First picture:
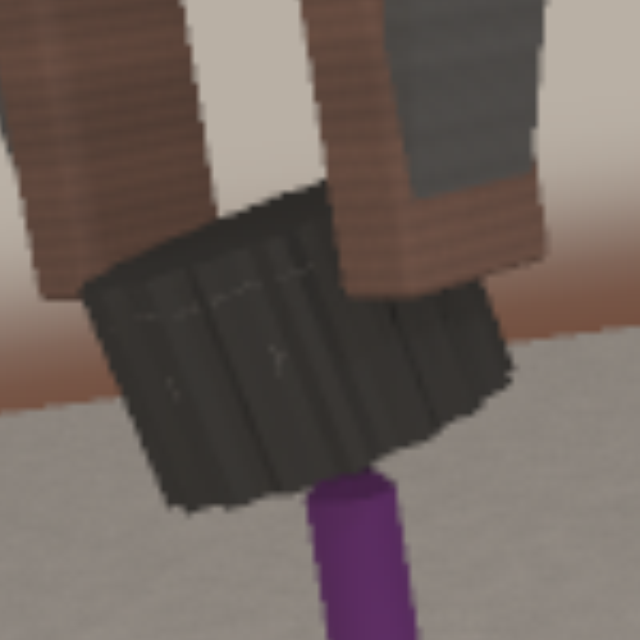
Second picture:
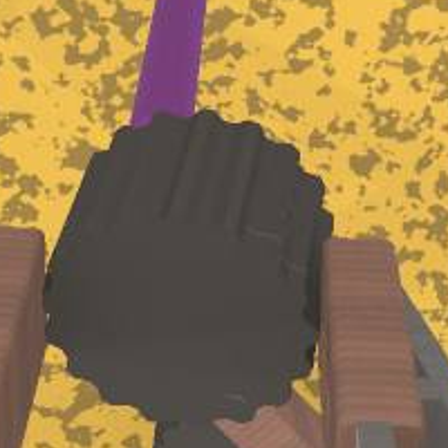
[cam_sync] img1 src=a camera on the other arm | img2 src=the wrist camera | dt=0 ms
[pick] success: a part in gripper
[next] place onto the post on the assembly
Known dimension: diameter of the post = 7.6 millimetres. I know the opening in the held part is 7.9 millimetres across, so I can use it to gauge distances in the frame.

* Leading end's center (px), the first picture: (341, 433)
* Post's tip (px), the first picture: (347, 474)
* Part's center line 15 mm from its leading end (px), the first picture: (270, 254)
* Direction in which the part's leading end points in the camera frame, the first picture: [0.34, 0.92, 0.22]
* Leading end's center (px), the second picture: (206, 213)
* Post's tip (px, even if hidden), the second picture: (157, 148)
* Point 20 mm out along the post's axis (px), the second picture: (142, 242)
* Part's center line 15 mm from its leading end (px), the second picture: (181, 308)
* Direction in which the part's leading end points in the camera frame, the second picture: [0.16, -0.48, 0.86]
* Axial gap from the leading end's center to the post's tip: 5.1 mm
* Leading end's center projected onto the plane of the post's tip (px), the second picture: (207, 191)
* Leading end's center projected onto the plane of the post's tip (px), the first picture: (350, 495)
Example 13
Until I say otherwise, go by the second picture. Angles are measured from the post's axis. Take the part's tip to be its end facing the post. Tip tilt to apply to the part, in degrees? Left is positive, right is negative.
+6.4°
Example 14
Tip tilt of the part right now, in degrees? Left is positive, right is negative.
-6.4°
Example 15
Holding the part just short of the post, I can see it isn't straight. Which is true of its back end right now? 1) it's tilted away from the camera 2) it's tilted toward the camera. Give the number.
1
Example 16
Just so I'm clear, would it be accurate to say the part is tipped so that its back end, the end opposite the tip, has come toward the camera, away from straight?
No
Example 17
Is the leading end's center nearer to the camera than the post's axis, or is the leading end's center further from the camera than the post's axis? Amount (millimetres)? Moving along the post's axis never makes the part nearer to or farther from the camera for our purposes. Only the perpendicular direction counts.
Further, 4.8 mm
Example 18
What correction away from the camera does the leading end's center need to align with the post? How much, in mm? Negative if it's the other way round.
-4.8
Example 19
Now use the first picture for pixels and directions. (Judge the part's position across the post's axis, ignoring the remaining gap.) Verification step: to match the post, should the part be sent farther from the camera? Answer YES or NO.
YES
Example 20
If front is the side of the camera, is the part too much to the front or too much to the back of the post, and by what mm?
Too much to the front, 7.9 mm.
